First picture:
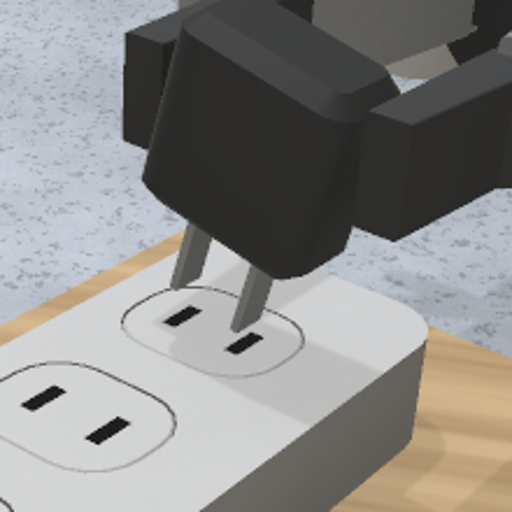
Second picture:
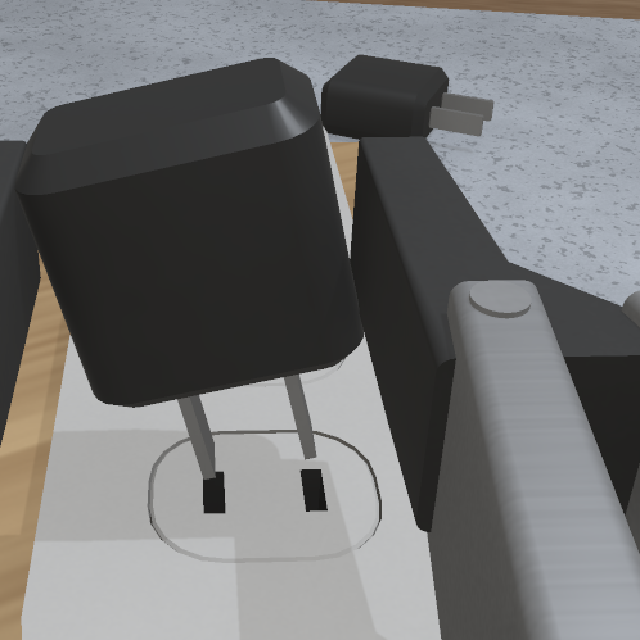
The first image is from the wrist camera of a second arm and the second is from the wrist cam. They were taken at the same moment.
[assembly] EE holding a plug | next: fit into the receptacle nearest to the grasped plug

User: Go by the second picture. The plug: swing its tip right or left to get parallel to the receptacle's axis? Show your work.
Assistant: Tip at (259, 453)
30 mm back along its center line: (201, 254)
If it were straight, that would be at (264, 246)
The difference has a component of 62.6 px left
At about 9.04 px/mm, that's 62.6 / 9.04 = 6.9 mm
Its back end leans asin(6.9 / 30) = 13° that way, so its tip points right
Answer: left
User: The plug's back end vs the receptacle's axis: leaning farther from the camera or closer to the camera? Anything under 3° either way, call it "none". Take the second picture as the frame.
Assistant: none
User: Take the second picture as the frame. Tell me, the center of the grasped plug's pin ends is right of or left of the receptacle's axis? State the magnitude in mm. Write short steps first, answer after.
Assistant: Tip at (259, 453), receptacle at (263, 490)
Gap along the axis ≈ 5.4 mm
Pushed straight in, it lands at (258, 485)
Its miss has a component of 5.7 px left
Scale that way ≈ 7.84 px/mm
Offset = 5.7 / 7.84 = 0.7 mm
Answer: left, 0.7 mm
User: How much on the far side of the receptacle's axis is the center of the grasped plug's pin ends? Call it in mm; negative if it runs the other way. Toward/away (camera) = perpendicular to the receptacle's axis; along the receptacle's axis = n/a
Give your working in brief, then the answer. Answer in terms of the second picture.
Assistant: The second picture: tip at (259, 453), receptacle at (263, 490)
The first picture: tip at (214, 304), receptacle at (212, 329)
Let g be the gap along the axis, d the offset away from the second picture's camera, and s the offset to the right in the second picture
s ≈ -0.7 mm
In the second picture it looks 4.6 mm out along the axis: 0.73 g + 0.69 d = 4.6
In the first picture it looks 4.1 mm out along the axis: 0.86 g - 0.39 d + 0.33 s = 4.1
Solving: g = 5.4 mm, d = 0.9 mm
Answer: 0.9
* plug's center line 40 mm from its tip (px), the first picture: (281, 90)
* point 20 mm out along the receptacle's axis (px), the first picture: (220, 219)
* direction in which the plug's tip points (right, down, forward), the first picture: [-0.25, 0.75, 0.61]
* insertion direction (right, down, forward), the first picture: [-0.06, 0.85, 0.52]
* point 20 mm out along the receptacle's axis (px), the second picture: (267, 364)
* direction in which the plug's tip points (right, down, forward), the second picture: [0.22, 0.83, 0.50]
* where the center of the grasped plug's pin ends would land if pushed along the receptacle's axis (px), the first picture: (212, 333)
